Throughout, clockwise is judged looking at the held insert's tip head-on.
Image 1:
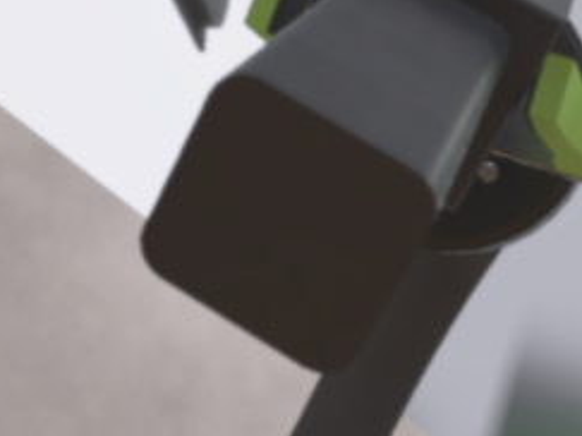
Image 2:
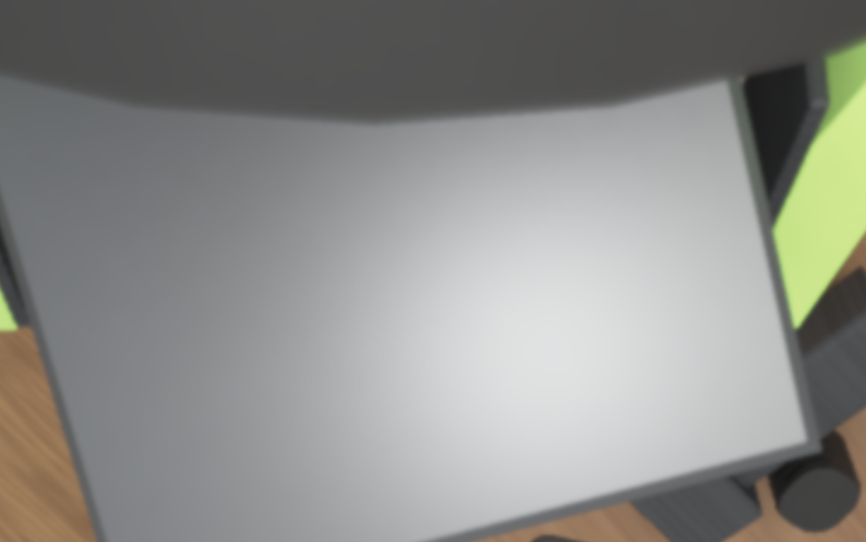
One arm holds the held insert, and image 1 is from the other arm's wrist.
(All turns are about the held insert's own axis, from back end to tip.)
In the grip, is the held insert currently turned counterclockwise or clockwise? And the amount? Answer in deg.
15.4 deg clockwise

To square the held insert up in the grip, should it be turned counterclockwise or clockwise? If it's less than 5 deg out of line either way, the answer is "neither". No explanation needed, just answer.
counterclockwise
